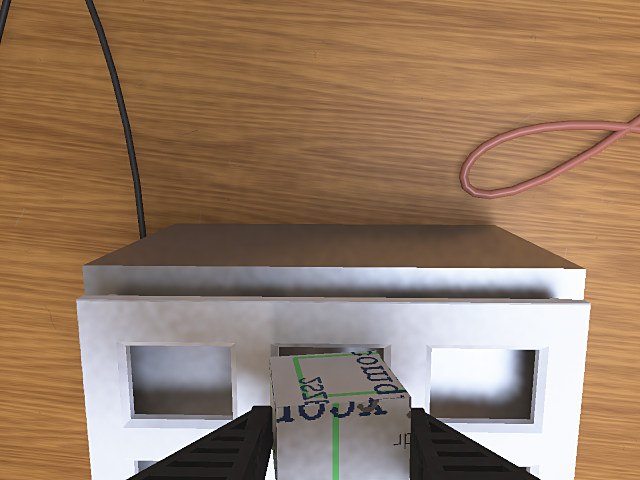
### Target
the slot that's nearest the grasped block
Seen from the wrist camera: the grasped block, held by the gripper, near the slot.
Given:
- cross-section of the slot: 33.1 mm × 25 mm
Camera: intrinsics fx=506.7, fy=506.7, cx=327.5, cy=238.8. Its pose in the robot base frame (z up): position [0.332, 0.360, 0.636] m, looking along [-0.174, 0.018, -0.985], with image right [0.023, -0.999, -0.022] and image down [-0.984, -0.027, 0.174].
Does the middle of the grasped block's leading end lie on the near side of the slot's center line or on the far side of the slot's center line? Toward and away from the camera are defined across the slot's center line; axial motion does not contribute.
near side

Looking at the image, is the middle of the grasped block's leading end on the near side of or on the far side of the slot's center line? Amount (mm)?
near side, 0.8 mm

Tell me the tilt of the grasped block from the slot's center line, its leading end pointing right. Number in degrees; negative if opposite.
-10

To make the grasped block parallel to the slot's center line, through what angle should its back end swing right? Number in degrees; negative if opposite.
-10

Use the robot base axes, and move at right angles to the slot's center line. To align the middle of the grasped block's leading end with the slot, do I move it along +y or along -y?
-y

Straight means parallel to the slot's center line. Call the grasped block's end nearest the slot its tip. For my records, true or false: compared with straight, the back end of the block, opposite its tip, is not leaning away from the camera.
True

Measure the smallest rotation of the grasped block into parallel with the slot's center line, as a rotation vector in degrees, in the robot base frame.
[-11, -3, 0]

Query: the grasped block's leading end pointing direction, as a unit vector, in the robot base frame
[-0.06, 0.18, -0.98]

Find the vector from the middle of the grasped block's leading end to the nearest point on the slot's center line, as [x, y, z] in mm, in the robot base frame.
[-0.8, -2.0, 0.0]
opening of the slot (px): [330, 387]
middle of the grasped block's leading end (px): [323, 392]
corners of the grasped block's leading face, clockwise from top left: [269, 356], [376, 350], [375, 425], [270, 434]
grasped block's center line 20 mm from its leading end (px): [335, 423]
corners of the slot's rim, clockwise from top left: [276, 349], [384, 350], [382, 425], [278, 424]
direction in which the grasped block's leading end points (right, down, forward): [-0.16, -0.12, 0.98]
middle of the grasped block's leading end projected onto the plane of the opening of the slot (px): [324, 385]
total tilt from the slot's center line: 11°
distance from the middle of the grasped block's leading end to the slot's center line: 2.2 mm
